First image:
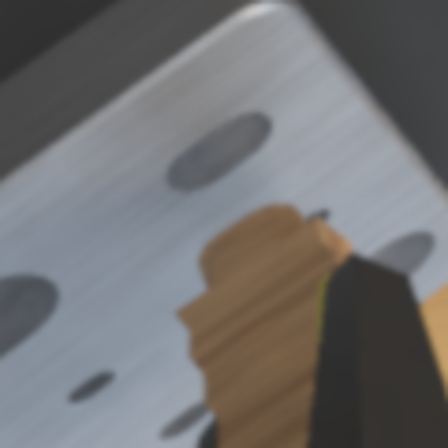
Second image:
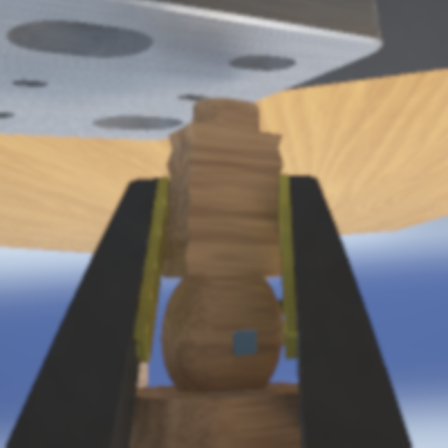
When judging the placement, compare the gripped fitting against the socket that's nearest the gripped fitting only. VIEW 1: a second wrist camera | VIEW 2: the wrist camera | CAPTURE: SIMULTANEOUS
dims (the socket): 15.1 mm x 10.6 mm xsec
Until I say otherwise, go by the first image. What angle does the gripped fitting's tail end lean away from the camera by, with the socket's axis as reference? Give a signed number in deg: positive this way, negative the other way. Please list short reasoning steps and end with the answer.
If it were straight, the gripped fitting would be seen about 63° from end-on
It's seen about 62° from end-on
Its tail end leans 63 - 62 = 1° towards the camera, so its leading end points away from the camera
So: -1
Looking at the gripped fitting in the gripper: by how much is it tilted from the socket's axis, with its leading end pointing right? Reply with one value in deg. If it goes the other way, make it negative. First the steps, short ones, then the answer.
Leading end at (248,235)
20 mm back along its center line: (308,381)
If it were straight, that would be at (321,374)
The difference has a component of 15.1 px left
At about 8.93 px/mm, that's 15.1 / 8.93 = 1.7 mm
Its tail end leans asin(1.7 / 20) = 5° that way, so its leading end points right
So: 5
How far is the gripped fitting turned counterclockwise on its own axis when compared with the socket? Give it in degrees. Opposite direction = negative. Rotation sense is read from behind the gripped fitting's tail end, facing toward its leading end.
3
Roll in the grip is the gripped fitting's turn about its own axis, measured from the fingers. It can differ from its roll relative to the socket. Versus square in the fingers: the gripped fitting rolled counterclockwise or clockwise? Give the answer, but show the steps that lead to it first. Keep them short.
Across its leading end, its midline runs from (204,265) to (293,206)
Square in the fingers, that would run from (224,268) to (274,201)
So it's rolled about 31° clockwise
So: Clockwise
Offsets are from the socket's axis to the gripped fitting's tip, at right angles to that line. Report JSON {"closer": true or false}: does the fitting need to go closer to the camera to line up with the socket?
{"closer": true}
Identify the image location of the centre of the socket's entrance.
(220,152)
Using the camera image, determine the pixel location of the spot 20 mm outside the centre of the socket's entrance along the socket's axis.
(291,285)
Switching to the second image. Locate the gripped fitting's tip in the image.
(226,105)
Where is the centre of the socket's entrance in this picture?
(263,63)
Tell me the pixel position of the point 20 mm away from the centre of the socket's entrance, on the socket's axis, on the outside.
(269,165)
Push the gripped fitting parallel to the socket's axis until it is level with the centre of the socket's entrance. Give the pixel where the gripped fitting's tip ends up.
(225,72)
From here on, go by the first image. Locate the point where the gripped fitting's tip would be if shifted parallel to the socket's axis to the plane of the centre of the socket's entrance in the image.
(226,193)
